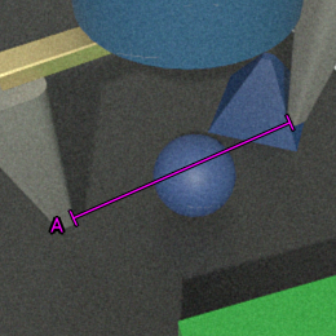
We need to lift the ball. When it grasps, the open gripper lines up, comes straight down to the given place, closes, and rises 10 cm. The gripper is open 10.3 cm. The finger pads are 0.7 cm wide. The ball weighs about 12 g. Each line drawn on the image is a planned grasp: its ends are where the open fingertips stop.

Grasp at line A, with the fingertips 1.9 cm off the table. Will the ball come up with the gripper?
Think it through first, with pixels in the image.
Open fingertips: (73, 218) and (289, 122)
Way in: clear.
The fingers overlap it by 1.5 cm from their tips.
Width at the pads: 3.2 cm
Once gripped, the pads press on it about 15° from head-on.
Weight: about 12 g
Center of mass: (194, 175), 0.4 cm horizontally from the middle of where it's gripped
The pads can hold that.
Answer: Yes.
